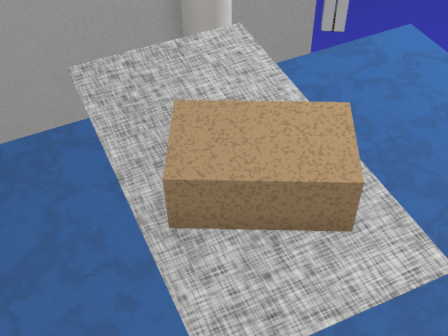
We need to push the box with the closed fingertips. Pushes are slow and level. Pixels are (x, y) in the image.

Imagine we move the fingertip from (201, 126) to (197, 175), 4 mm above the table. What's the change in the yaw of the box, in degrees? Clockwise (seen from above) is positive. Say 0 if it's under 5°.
-21
